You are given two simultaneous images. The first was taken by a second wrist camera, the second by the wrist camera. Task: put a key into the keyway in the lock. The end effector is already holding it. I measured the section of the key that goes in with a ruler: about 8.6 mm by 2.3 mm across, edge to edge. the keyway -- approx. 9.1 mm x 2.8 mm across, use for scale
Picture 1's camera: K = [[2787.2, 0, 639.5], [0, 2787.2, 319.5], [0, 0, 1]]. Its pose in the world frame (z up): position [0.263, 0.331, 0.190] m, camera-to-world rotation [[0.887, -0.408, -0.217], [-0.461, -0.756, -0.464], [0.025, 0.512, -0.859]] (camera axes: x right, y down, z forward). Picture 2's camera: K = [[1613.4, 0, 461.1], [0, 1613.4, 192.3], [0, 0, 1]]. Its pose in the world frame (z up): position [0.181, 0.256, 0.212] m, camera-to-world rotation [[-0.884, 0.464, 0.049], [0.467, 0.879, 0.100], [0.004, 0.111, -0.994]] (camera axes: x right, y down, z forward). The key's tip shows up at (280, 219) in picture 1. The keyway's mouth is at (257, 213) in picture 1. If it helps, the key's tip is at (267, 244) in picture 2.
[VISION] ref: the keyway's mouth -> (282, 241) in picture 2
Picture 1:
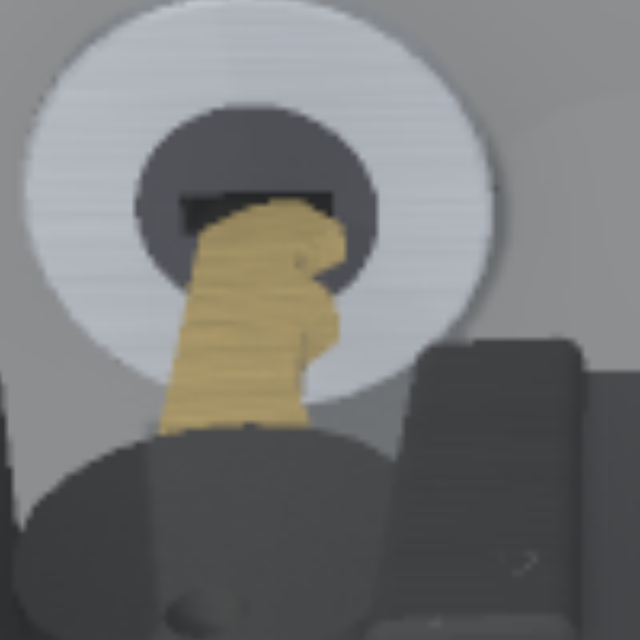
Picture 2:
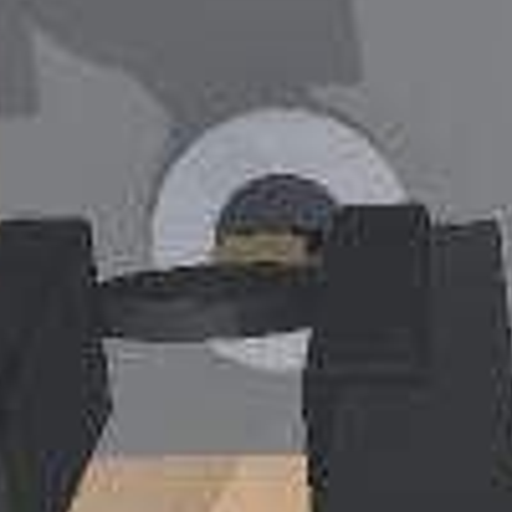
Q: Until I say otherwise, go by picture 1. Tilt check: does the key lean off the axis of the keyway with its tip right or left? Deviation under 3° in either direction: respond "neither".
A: neither
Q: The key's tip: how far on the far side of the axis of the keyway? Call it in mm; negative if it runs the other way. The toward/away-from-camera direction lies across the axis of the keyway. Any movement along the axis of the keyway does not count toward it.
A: -0.4
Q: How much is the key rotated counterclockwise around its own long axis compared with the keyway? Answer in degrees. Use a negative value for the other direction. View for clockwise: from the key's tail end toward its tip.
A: +1.5
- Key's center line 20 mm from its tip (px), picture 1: (250, 401)
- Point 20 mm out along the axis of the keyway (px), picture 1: (223, 390)
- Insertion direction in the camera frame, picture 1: [-0.03, -0.51, 0.86]
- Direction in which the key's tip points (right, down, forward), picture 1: [-0.03, -0.52, 0.85]
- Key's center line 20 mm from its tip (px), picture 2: (241, 273)
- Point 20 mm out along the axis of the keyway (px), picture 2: (259, 271)
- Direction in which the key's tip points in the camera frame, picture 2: [0.00, -0.10, 0.99]
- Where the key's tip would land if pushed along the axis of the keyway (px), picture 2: (268, 242)
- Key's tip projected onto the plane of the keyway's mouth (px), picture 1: (282, 211)
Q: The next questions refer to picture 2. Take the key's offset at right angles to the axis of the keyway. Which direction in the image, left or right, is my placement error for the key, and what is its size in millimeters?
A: Left, 1.5 mm
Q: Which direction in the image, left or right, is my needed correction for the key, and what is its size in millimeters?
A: Right, 1.5 mm
